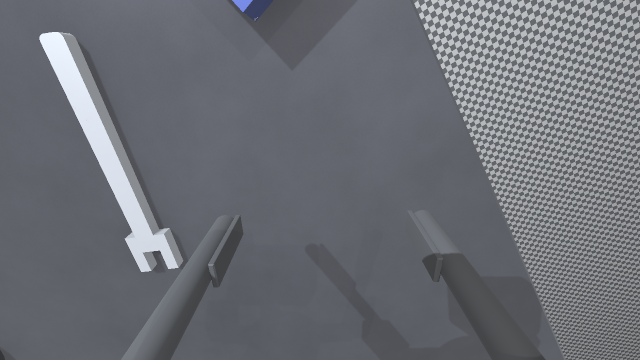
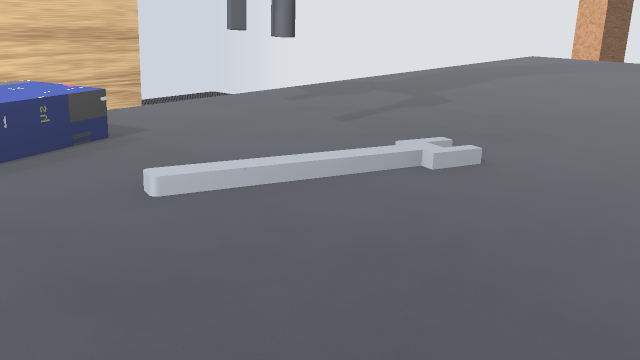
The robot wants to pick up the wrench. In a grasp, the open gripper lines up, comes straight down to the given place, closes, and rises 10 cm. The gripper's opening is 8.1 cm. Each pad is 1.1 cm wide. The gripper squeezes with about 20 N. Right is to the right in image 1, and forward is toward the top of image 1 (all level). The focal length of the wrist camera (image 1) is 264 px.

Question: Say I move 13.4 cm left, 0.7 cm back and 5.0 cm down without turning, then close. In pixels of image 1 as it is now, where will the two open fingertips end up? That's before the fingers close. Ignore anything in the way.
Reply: [66, 193] and [185, 190]

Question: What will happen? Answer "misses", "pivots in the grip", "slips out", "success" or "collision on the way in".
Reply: success
